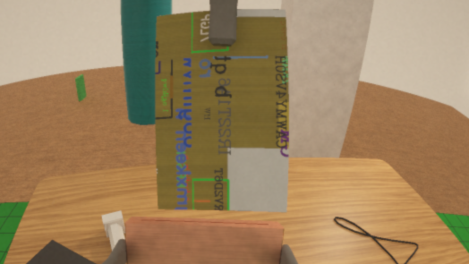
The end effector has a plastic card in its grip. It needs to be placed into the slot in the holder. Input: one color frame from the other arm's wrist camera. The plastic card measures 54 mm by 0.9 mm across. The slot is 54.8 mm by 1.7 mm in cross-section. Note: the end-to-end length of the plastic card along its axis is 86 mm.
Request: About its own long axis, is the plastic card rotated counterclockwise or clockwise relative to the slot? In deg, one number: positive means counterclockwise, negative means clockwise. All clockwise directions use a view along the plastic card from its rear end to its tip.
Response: -9
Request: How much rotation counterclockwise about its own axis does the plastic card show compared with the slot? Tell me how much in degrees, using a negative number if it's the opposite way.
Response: -9
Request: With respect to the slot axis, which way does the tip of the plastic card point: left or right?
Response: right
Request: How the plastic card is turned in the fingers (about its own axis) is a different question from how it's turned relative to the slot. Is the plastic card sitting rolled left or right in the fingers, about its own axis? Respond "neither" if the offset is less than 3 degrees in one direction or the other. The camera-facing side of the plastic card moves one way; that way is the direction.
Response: left
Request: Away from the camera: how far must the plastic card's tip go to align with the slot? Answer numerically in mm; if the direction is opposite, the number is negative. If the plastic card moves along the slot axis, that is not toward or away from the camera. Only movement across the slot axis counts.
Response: +2.4
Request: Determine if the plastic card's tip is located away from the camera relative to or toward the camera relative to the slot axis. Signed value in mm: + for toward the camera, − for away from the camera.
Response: +2.4
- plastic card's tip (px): (220, 210)
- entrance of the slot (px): (204, 221)
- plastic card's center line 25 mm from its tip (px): (220, 149)
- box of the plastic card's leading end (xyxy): [161, 209, 283, 212]
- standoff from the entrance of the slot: 5.7 mm
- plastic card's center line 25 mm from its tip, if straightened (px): (223, 149)
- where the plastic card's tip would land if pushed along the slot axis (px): (220, 223)
